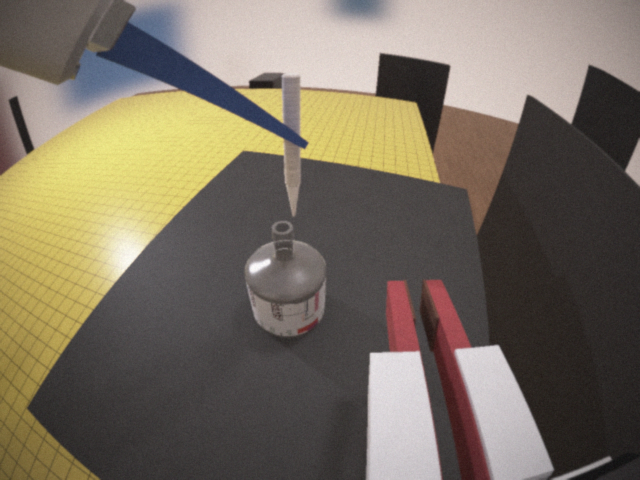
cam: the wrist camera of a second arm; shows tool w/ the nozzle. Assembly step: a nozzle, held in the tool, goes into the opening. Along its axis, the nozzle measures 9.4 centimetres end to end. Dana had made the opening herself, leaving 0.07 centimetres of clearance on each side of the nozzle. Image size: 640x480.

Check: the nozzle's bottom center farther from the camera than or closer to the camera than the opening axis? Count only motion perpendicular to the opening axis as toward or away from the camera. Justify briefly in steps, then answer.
Bottom at (293, 215), opening at (282, 227)
Gap along the axis ≈ 7.7 mm
Pushed straight in, it lands at (294, 224)
Its miss has a component of 2.4 px farther from the camera
Scale that way ≈ 0.92 px/mm
Offset = 2.4 / 0.92 = 2.6 mm
So: farther

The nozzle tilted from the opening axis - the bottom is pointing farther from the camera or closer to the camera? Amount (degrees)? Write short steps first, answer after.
Bottom at (293, 215)
50 mm back along its center line: (292, 147)
If it were straight, that would be at (292, 147)
The difference has a component of 0.0 px closer to the camera
At about 0.7 px/mm, that's 0.0 / 0.7 = 0.0 mm
Its rear end leans asin(0.0 / 50) = 0° that way
So: 0°

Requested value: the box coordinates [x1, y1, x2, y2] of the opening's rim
[275, 222, 289, 232]

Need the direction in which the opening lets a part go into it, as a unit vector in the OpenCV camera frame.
[-0.03, 0.74, 0.67]

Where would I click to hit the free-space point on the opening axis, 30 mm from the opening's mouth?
(279, 190)

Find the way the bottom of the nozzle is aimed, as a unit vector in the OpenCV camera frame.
[-0.03, 0.74, 0.67]
